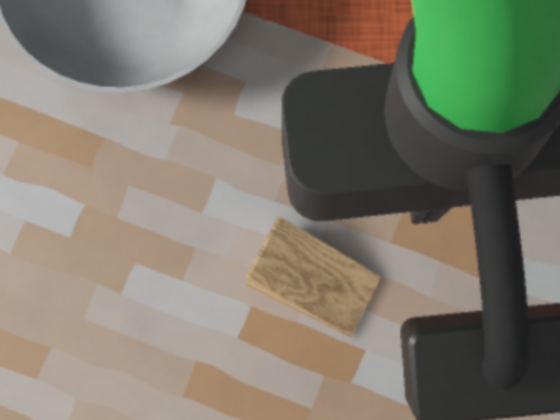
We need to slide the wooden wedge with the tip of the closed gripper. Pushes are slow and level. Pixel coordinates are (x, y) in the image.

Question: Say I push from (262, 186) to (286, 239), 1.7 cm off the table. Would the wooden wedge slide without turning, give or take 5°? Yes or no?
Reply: Yes
